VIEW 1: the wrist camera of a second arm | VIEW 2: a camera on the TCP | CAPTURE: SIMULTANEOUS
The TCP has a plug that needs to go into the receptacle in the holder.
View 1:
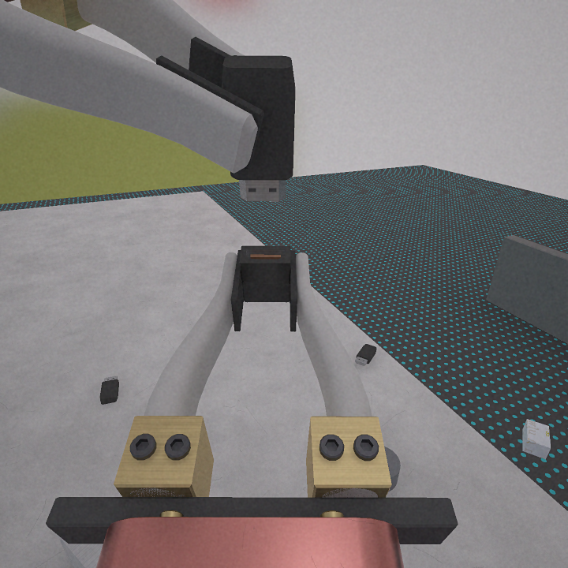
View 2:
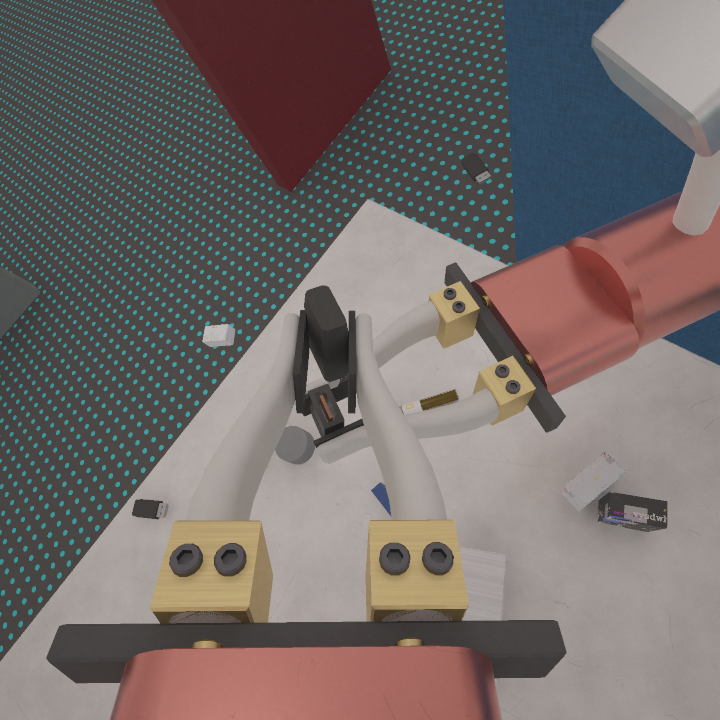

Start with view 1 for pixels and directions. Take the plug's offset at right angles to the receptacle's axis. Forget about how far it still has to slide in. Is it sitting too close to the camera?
Yes
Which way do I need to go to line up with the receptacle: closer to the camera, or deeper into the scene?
Deeper into the scene.
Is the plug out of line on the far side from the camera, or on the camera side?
On the camera side, 2.3 mm.
